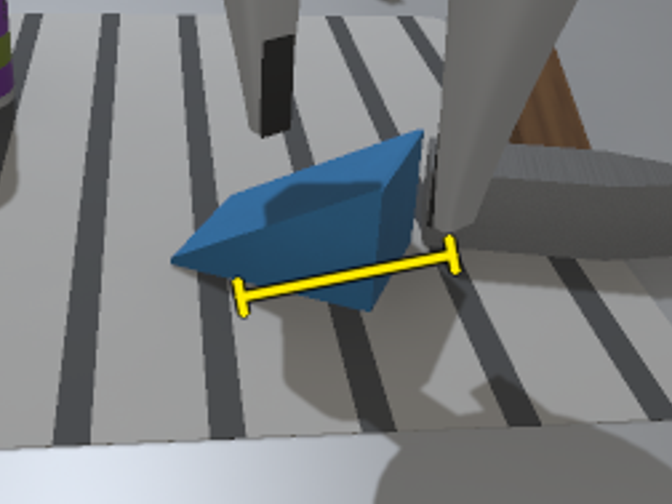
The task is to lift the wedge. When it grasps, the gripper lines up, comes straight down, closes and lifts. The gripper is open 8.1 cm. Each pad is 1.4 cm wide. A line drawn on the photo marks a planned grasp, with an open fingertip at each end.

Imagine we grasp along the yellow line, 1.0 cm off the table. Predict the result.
It slips out as the fingers close.
